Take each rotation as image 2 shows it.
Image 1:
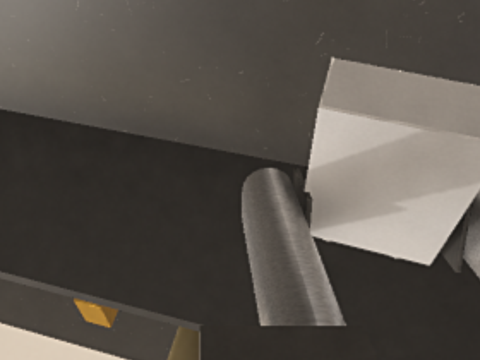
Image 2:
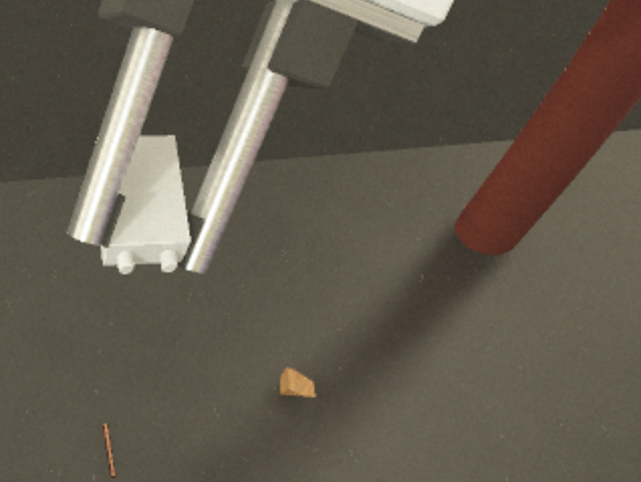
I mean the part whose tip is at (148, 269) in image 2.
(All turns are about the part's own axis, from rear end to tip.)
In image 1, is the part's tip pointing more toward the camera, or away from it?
away
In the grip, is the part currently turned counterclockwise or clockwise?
counterclockwise
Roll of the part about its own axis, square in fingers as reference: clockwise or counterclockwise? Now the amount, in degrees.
counterclockwise, 18°
